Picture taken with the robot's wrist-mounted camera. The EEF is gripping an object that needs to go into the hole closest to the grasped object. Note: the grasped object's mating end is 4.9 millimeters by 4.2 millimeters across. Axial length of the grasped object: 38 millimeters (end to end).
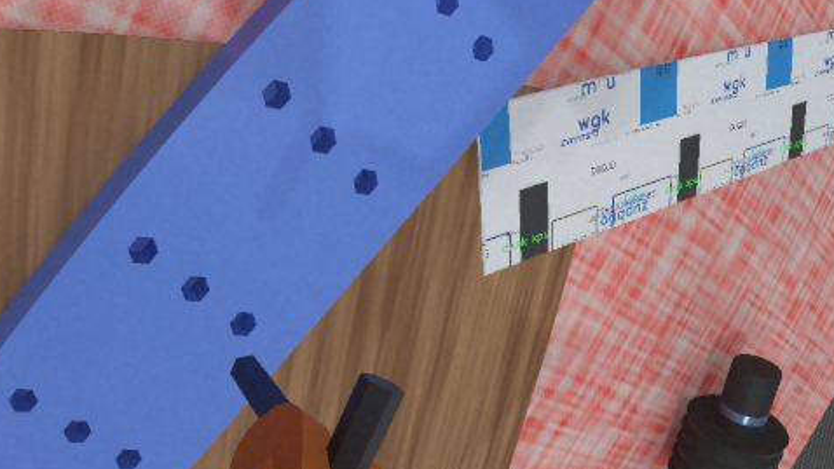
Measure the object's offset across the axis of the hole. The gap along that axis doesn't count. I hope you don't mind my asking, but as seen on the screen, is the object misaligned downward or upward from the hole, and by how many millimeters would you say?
Downward, 2.8 mm
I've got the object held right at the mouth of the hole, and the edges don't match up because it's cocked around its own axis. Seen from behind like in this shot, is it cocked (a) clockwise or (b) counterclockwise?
b
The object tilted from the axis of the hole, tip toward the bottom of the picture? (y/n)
yes
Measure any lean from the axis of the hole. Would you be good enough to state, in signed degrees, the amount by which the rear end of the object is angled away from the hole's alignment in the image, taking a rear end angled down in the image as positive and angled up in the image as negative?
-9°
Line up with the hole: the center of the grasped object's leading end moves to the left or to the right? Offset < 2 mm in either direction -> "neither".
neither
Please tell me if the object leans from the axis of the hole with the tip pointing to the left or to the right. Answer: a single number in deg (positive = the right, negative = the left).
5
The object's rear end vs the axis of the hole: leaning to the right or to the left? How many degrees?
5° left
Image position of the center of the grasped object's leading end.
(245, 369)
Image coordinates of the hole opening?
(195, 289)
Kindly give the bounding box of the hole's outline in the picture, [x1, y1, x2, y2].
[181, 276, 209, 301]
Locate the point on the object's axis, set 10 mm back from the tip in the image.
(264, 396)
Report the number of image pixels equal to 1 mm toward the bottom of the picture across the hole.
5.5
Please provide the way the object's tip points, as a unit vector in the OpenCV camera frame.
[-0.32, -0.29, 0.90]
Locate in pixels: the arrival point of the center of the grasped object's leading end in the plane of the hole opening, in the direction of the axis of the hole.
(198, 303)
